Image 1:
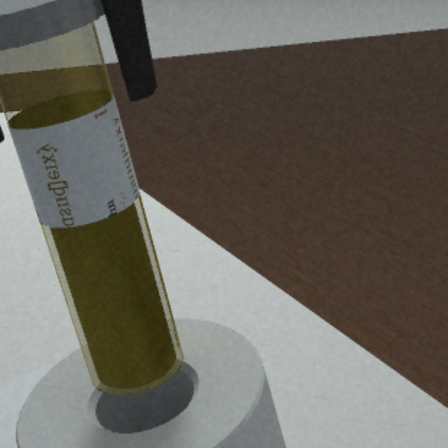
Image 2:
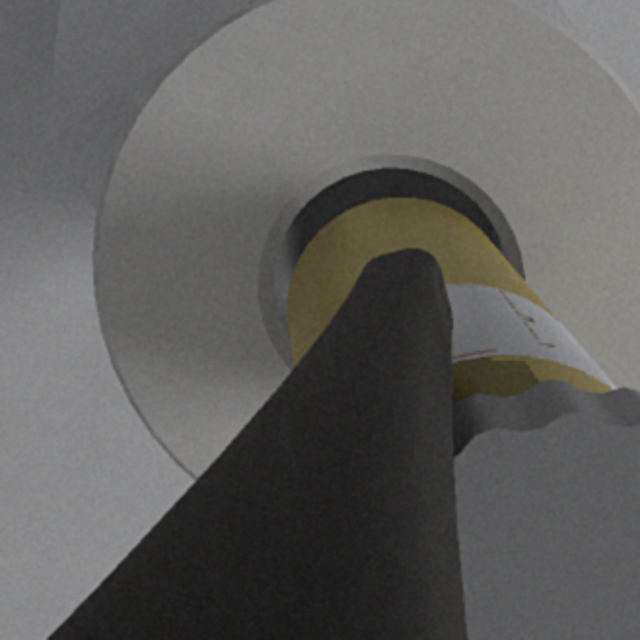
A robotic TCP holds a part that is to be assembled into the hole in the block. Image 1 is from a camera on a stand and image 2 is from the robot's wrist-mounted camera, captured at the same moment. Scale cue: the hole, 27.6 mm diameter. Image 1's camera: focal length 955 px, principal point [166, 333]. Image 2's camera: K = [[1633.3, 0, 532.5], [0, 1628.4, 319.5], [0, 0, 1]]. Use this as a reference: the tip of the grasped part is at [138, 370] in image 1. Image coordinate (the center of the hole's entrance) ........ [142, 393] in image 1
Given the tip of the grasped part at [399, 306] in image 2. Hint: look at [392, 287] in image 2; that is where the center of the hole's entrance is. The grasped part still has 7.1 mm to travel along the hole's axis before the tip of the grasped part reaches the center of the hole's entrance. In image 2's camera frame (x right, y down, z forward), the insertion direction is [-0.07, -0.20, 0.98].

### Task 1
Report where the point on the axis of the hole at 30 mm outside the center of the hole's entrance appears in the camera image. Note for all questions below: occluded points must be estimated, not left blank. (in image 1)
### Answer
[108, 303]
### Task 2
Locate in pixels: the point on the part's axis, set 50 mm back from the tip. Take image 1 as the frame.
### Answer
[86, 196]
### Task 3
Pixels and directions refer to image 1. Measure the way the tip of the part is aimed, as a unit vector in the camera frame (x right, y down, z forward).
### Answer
[0.24, 0.85, 0.46]
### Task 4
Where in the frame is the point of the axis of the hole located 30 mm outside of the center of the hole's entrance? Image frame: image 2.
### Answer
[388, 342]
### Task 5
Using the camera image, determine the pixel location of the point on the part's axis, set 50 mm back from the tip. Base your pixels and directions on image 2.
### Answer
[459, 436]
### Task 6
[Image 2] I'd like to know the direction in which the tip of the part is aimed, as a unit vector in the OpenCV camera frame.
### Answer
[-0.18, -0.23, 0.96]
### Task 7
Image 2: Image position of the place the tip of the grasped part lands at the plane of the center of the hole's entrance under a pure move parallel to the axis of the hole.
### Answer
[399, 294]
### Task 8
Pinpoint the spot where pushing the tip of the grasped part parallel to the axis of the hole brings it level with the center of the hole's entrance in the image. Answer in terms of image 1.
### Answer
[146, 391]
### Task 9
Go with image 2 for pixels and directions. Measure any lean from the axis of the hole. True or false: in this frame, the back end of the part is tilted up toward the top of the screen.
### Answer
False
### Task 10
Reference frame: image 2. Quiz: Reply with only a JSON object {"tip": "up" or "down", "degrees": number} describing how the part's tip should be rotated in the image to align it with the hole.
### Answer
{"tip": "down", "degrees": 2}
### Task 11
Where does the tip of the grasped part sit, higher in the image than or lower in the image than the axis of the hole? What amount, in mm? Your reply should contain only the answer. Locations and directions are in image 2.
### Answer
Lower, 0.9 mm
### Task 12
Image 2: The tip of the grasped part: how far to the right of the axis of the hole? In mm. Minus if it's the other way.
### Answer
0.9
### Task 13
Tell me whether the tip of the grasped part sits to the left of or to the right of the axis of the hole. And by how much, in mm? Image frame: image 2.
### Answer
Right, 0.9 mm
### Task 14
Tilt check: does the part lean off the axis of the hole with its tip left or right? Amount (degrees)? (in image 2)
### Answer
Left, 6°
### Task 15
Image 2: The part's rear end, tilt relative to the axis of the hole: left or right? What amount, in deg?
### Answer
Right, 6°
